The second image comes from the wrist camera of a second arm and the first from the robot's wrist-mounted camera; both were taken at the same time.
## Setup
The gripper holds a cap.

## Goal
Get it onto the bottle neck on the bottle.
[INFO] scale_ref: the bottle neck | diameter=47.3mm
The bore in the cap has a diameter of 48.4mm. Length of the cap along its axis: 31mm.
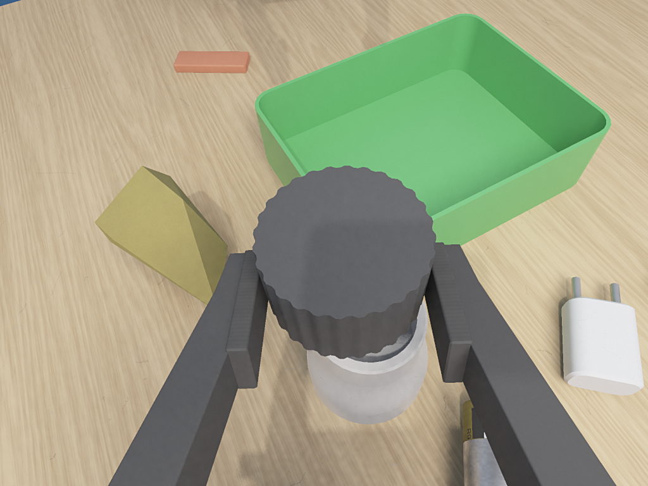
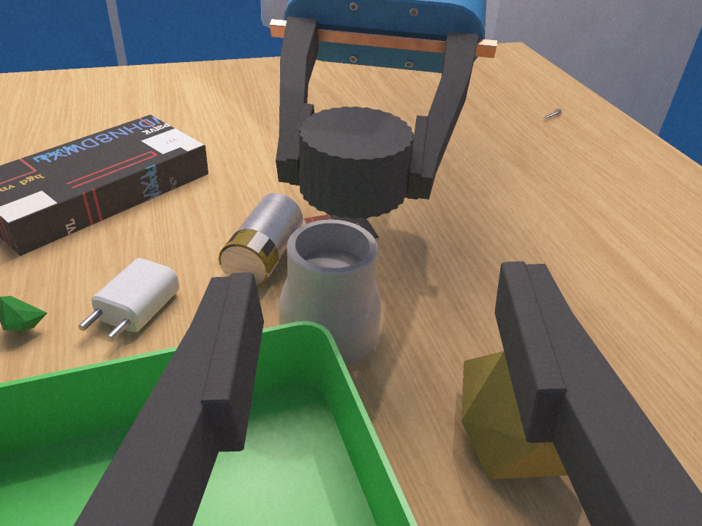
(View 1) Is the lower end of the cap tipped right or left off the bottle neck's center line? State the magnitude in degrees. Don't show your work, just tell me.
0 degrees
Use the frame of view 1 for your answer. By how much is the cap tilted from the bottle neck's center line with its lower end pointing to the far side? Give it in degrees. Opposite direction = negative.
0
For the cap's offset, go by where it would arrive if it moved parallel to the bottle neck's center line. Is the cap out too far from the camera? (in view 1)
No
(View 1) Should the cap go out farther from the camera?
Yes
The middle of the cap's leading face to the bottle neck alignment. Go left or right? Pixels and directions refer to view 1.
right
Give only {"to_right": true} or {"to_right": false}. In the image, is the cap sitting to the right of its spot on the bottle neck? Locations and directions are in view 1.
{"to_right": false}
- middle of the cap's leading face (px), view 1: (345, 284)
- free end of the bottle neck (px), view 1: (368, 315)
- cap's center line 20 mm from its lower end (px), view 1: (344, 253)
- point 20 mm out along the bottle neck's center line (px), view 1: (369, 293)
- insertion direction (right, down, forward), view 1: [0.06, 0.54, 0.84]
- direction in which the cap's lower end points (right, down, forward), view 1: [0.06, 0.54, 0.84]
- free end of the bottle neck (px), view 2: (332, 244)
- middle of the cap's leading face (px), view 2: (353, 188)
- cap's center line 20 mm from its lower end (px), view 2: (355, 151)
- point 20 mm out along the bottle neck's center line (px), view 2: (333, 212)
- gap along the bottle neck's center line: 33.8 mm
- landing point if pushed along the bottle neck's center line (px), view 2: (350, 243)
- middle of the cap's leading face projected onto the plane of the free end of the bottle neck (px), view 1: (347, 323)
